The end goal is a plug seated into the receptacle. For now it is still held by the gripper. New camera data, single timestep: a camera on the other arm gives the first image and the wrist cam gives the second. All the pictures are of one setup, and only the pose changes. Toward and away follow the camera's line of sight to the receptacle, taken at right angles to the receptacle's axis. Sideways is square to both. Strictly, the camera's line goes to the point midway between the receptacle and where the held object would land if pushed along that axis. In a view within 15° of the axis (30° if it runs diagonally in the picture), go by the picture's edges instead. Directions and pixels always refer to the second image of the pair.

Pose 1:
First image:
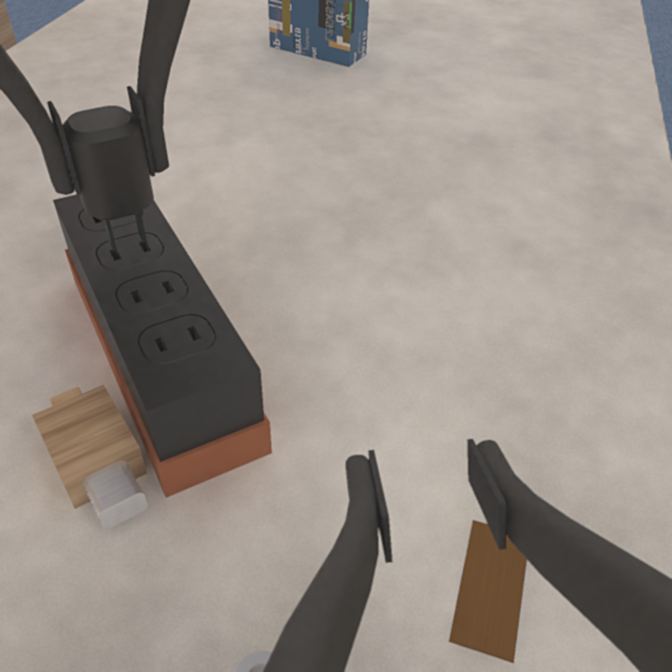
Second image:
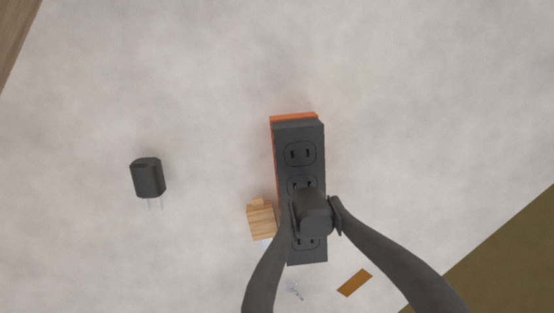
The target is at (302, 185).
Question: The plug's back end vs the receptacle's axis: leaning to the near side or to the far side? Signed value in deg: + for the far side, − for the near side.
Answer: 0
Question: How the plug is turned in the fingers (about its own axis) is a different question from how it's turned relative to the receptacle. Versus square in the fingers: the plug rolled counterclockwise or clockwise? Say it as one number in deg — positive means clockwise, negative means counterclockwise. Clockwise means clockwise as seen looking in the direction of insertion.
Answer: 0
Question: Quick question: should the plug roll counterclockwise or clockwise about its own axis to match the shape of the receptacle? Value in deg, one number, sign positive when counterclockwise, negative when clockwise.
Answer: 0
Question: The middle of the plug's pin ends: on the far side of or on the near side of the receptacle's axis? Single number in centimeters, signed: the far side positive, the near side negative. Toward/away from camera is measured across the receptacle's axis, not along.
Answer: 0.00
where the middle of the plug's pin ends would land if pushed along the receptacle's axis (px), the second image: (302, 185)

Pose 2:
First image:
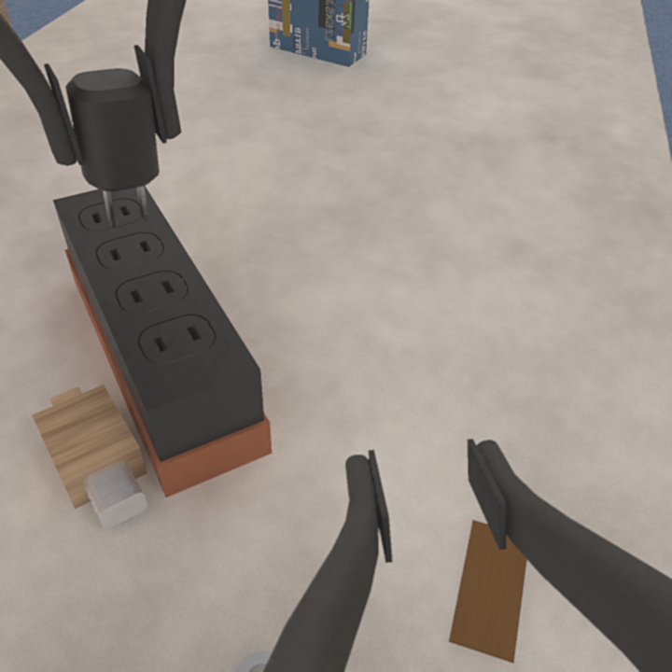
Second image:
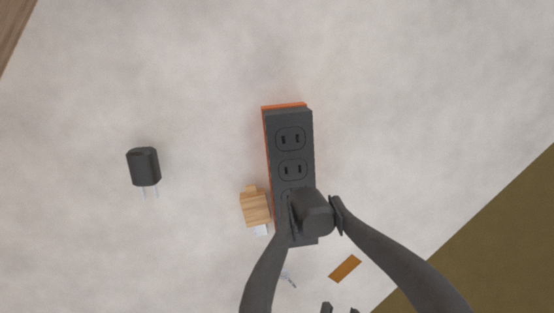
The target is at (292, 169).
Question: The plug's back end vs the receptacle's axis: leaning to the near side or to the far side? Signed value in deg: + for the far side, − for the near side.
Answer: 0
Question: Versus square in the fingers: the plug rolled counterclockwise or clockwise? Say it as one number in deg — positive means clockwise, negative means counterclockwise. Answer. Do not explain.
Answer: 0
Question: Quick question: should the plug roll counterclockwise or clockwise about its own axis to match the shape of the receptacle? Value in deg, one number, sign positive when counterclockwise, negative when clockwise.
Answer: 0
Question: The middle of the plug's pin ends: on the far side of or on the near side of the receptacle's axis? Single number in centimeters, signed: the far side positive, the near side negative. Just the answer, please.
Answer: +0.97
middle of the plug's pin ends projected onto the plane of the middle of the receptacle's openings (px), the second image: (294, 179)

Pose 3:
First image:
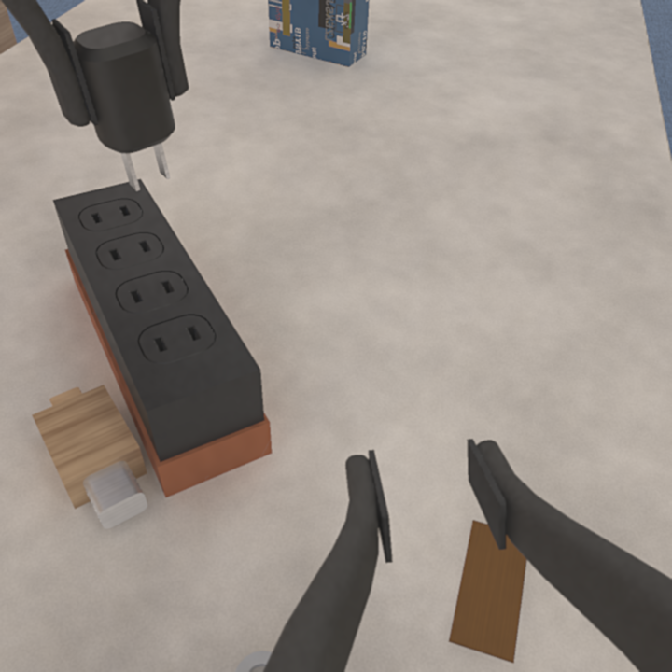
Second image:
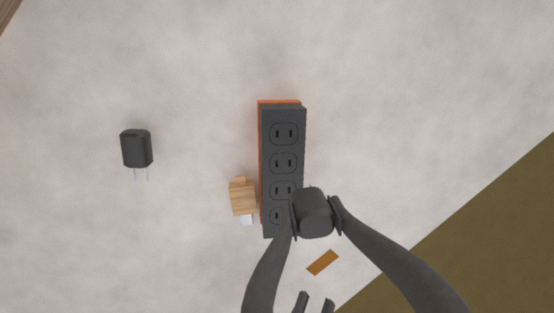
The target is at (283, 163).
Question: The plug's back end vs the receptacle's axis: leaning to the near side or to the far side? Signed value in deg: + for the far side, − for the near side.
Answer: -2
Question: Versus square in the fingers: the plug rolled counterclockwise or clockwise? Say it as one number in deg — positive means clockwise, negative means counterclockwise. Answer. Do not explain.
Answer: -2
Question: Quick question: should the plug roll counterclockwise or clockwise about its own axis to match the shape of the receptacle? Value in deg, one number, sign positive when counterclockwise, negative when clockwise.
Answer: -7
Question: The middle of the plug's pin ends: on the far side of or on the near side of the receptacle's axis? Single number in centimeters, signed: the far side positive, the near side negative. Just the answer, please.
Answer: +1.29
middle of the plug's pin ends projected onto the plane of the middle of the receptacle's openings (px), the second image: (295, 171)

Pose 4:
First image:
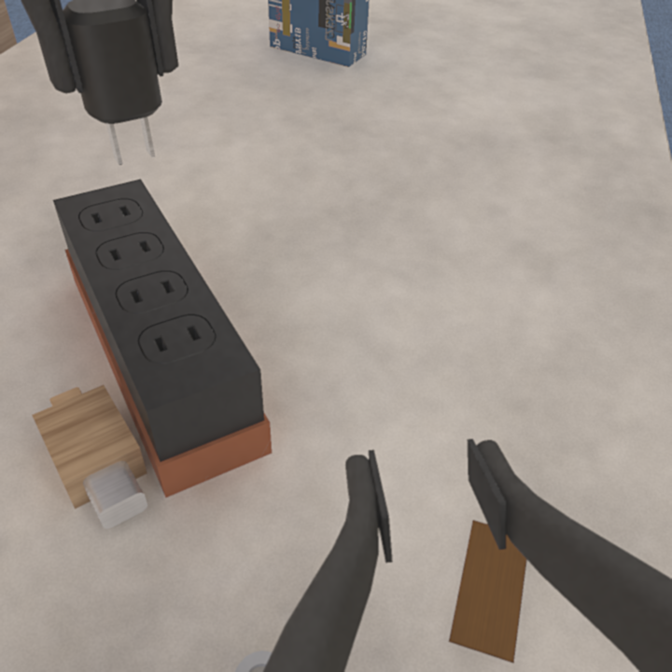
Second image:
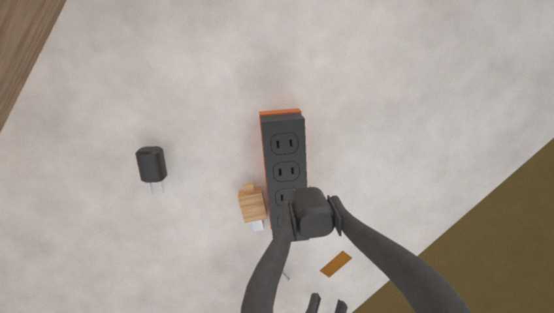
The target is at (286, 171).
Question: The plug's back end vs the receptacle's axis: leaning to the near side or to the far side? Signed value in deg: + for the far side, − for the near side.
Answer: -3
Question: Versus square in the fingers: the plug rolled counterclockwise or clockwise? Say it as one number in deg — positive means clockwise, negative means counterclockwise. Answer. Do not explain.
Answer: 0
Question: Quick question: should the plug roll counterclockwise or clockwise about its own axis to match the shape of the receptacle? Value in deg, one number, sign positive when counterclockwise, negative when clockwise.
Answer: -1
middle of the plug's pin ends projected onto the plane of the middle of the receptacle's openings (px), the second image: (295, 170)

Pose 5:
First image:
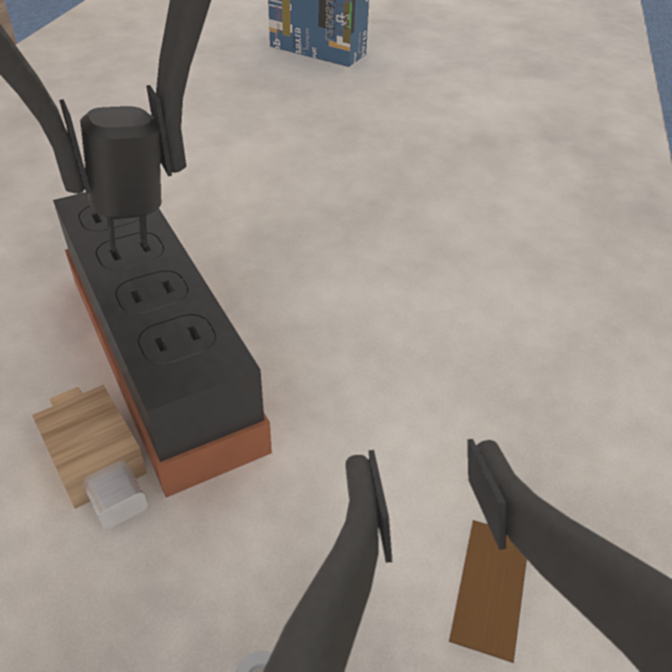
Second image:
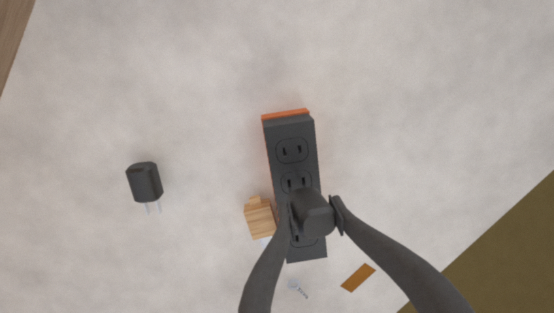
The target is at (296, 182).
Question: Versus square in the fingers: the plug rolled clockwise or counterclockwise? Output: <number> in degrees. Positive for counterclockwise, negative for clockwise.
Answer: 0
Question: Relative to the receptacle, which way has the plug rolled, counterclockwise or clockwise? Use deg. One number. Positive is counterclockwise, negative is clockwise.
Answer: -3
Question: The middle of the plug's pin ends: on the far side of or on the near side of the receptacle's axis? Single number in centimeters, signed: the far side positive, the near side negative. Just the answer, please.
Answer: +0.36
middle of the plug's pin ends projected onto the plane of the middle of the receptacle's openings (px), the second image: (295, 186)

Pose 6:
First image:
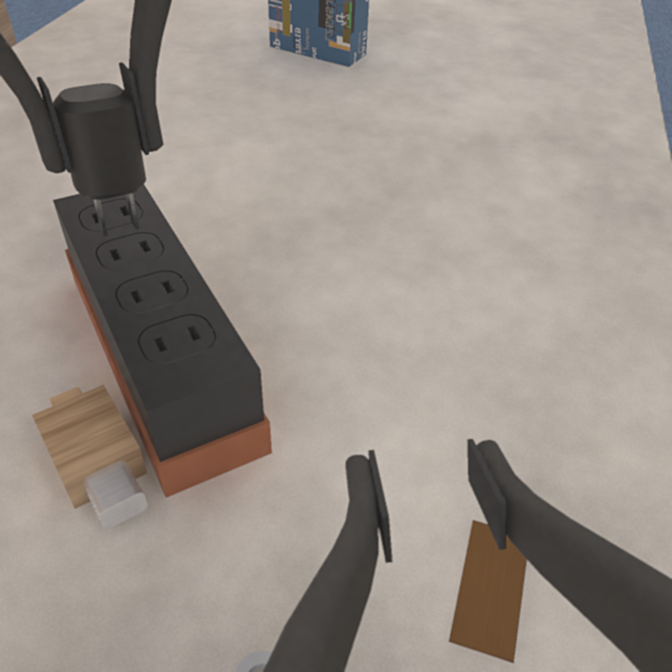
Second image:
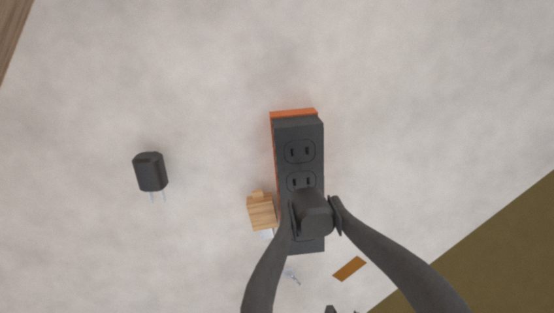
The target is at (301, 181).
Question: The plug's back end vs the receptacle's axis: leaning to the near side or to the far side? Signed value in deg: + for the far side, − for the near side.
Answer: -5
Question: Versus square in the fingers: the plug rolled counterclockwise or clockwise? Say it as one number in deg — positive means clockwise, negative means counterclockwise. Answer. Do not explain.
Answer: 0
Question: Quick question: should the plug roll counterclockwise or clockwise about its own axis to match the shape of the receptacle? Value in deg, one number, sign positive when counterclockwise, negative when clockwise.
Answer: 0
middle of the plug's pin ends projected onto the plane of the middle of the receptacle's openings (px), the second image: (299, 182)
